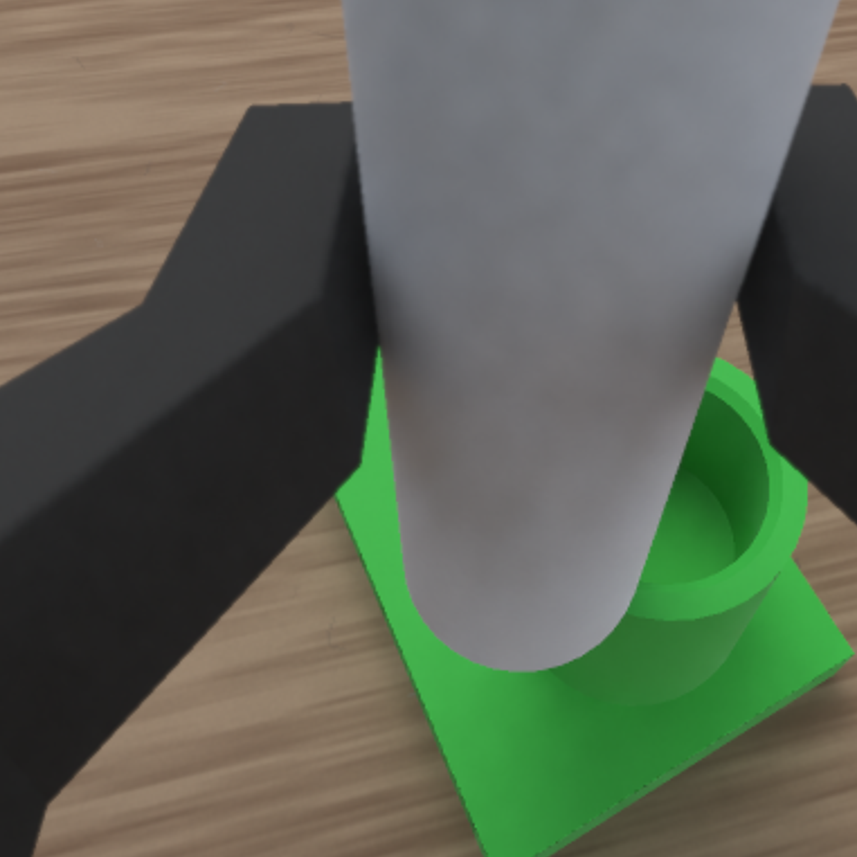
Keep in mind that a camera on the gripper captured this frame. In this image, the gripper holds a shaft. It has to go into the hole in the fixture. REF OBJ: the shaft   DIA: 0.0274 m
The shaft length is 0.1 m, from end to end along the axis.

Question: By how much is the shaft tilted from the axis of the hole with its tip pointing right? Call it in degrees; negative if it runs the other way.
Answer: -1
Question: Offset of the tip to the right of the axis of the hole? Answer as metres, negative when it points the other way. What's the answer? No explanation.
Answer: -0.0146
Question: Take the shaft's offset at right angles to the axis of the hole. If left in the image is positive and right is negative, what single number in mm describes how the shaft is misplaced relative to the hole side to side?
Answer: +14.6 mm
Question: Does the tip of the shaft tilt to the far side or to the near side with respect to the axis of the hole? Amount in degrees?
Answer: 2 deg to the near side
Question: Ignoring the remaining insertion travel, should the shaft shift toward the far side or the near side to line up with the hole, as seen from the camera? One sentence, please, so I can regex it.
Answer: It should shift toward the far side.
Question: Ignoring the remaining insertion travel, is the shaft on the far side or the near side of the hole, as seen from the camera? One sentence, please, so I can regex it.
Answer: It is on the near side.
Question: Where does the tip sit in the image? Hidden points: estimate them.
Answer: (522, 553)
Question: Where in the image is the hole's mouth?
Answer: (662, 469)
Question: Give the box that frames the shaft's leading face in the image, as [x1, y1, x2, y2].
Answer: [421, 461, 621, 657]
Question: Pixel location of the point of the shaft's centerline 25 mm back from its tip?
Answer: (534, 453)
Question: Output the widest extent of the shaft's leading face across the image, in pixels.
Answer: 200
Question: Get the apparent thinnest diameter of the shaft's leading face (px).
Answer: 195
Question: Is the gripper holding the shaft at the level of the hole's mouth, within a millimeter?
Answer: yes
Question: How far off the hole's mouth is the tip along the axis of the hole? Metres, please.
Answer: 0.0006 m
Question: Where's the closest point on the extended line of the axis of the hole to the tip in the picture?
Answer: (663, 467)
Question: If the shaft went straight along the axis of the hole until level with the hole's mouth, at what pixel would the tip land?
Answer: (522, 555)
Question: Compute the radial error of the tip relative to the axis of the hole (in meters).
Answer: 0.0205
